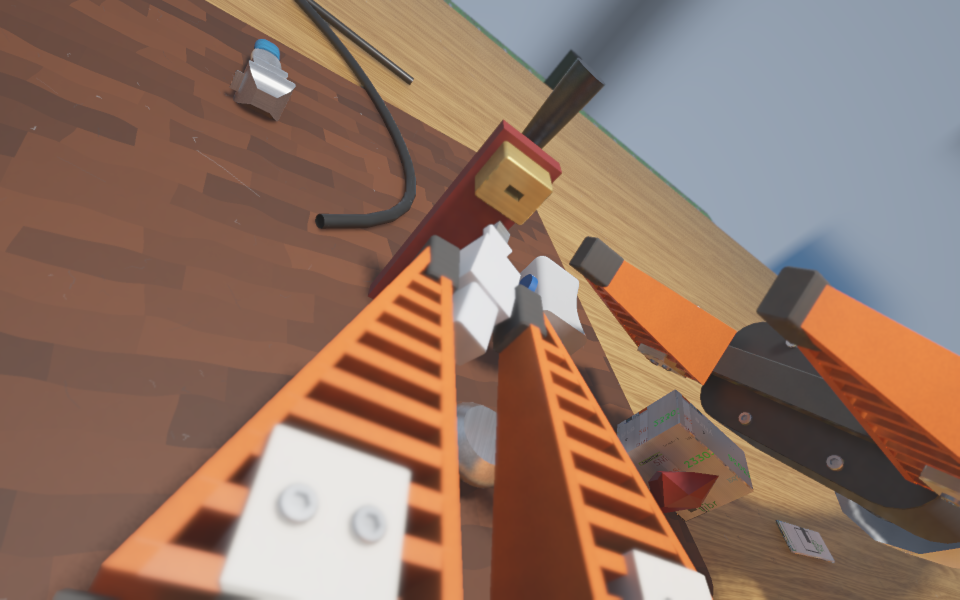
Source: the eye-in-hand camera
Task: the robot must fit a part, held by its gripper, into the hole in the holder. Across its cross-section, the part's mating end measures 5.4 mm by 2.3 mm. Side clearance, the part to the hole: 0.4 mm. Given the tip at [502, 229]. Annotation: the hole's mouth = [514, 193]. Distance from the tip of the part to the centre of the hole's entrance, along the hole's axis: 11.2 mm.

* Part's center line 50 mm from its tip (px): [468, 319]
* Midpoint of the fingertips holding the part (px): [476, 281]
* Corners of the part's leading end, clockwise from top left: [493, 224], [499, 220], [510, 234], [504, 238]
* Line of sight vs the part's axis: 25 deg
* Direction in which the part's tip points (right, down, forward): [0.20, -0.53, 0.82]
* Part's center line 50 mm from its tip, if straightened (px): [510, 346]
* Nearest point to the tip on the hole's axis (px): [516, 211]
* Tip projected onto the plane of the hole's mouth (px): [500, 210]
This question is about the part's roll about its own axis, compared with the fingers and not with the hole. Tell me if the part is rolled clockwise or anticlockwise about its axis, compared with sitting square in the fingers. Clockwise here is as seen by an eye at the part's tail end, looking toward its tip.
Clockwise
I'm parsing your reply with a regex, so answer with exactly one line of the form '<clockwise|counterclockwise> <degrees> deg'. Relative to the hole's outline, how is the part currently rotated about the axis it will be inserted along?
clockwise 13 deg
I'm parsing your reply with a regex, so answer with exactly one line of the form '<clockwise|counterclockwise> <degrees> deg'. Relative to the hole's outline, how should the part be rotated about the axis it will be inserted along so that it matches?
counterclockwise 13 deg
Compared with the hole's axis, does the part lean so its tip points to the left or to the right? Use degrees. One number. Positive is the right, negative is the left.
10
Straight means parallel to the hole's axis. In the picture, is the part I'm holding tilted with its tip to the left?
No
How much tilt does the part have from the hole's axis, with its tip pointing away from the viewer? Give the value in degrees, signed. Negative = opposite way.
10
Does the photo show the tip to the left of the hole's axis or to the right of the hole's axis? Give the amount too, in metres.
Left, 0.0048 m
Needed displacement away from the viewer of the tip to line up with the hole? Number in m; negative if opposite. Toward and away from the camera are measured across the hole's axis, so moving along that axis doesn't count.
-0.0058
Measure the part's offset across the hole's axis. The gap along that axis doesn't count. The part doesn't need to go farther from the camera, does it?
No, it doesn't.
